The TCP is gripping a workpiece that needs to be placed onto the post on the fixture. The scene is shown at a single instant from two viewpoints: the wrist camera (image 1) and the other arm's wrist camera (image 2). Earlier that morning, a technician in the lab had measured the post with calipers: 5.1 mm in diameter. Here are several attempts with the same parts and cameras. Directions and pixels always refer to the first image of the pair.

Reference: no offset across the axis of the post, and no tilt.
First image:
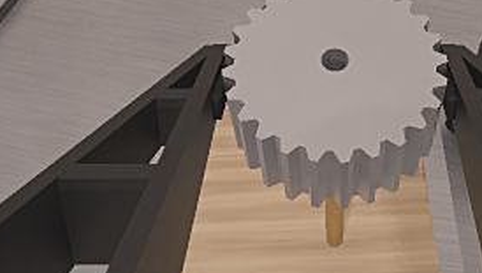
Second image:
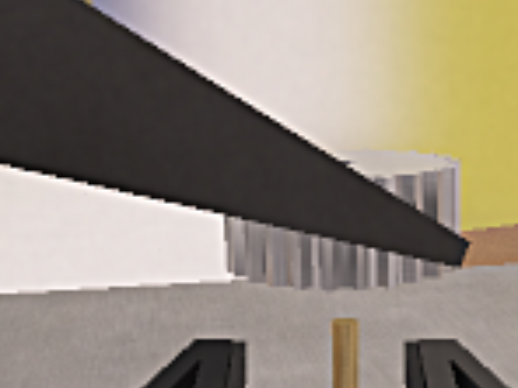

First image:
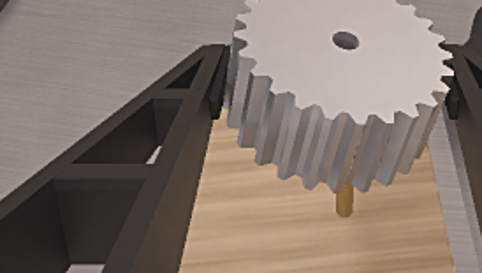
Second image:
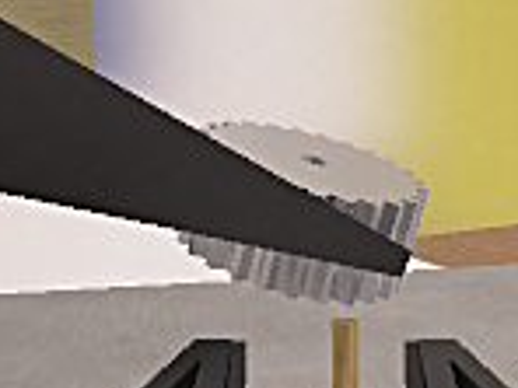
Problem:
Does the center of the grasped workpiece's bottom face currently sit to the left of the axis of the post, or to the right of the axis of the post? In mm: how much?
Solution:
left, 4.7 mm
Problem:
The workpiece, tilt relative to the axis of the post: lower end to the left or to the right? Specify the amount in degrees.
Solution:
left, 11.9°
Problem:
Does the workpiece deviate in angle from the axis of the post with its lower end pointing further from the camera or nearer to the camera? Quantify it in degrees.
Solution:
nearer, 13.5°
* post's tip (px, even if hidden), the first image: (347, 103)
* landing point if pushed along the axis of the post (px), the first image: (326, 138)

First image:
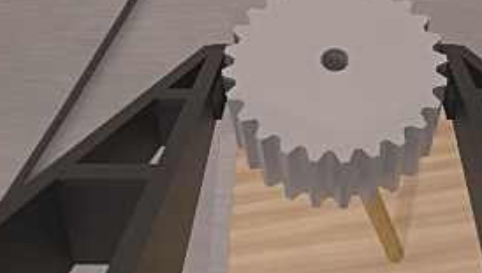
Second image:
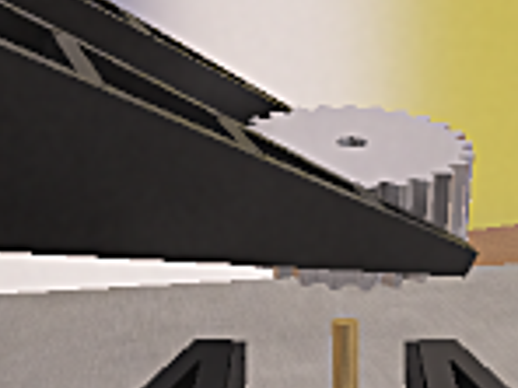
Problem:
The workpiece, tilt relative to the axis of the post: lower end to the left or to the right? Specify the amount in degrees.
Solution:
left, 12.2°
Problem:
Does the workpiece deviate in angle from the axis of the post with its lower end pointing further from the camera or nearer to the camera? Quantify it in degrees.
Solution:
further, 6.6°
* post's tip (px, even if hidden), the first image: (351, 152)
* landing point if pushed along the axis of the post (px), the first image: (351, 148)

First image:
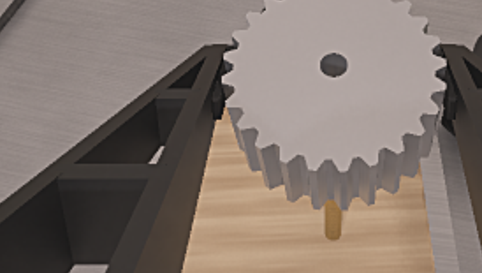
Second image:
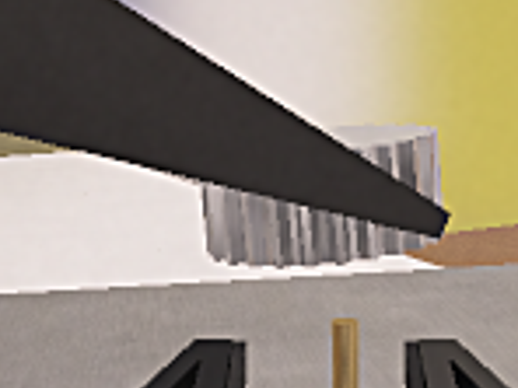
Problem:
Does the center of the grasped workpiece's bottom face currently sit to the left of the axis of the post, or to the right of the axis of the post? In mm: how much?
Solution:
right, 0.6 mm
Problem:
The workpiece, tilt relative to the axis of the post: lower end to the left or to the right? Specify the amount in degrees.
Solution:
right, 1.2°
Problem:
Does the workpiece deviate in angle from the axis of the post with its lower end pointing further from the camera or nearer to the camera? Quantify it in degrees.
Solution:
further, 3.4°
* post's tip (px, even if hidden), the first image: (332, 133)
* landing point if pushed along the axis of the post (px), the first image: (335, 147)
